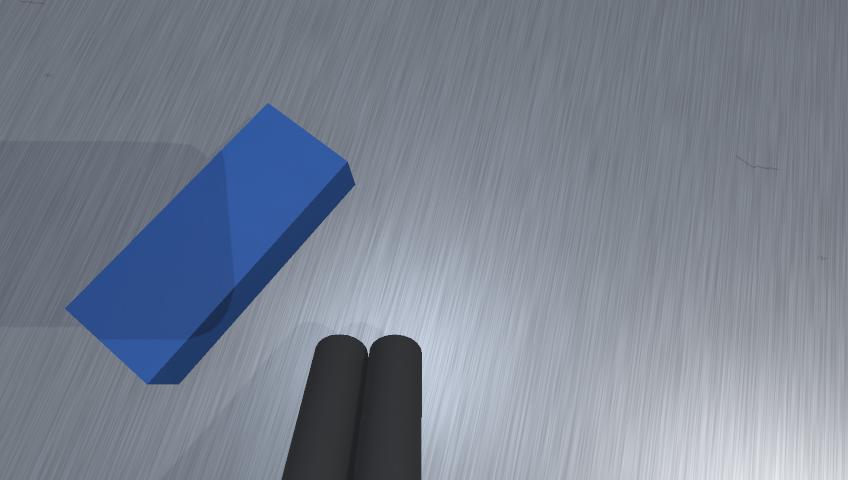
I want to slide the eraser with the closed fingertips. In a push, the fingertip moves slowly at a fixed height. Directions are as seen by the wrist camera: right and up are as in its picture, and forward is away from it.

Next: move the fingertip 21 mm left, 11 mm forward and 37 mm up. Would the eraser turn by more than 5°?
Yes.

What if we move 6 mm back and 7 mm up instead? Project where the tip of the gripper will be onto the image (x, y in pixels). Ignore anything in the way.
(366, 328)
